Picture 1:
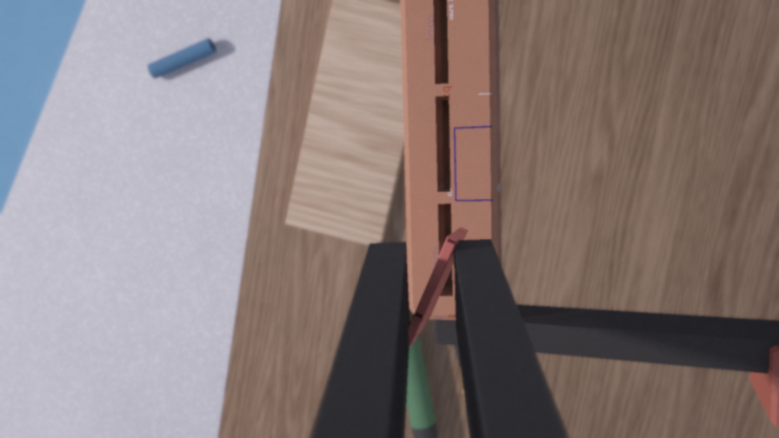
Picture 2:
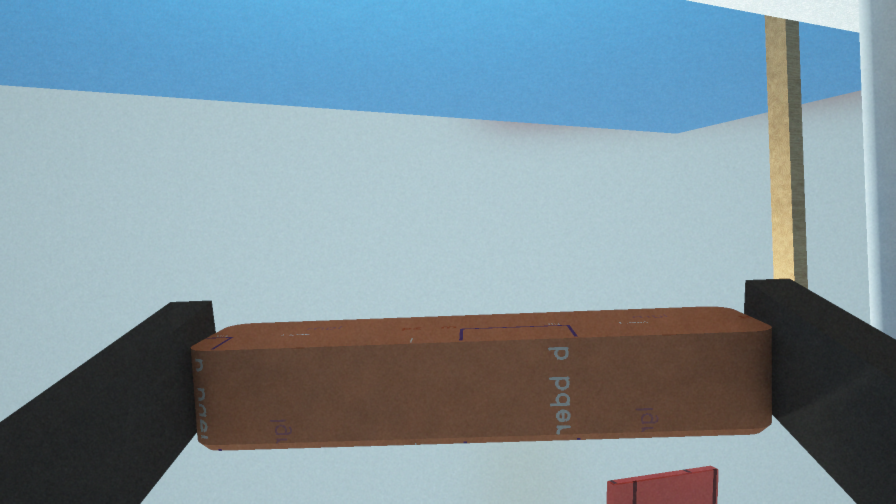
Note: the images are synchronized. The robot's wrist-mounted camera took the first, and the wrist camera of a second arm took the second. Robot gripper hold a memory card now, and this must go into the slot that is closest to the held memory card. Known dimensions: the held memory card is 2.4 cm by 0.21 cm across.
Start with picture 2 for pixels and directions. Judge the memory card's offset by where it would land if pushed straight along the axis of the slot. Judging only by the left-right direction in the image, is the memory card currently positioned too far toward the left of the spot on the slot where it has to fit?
No

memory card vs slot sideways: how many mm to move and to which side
4.0 mm, left

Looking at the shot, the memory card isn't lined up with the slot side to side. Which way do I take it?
Left

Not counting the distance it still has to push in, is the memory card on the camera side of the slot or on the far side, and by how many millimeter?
On the camera side, 0.8 mm.

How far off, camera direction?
0.8 mm too close to the camera.

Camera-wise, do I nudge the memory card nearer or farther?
farther

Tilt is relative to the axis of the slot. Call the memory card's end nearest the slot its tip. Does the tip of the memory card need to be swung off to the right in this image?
No.

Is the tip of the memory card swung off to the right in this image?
Yes.

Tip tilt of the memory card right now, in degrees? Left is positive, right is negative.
-2.7°

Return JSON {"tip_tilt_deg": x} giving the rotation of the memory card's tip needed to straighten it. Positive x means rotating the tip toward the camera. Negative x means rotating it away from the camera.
{"tip_tilt_deg": 3.2}
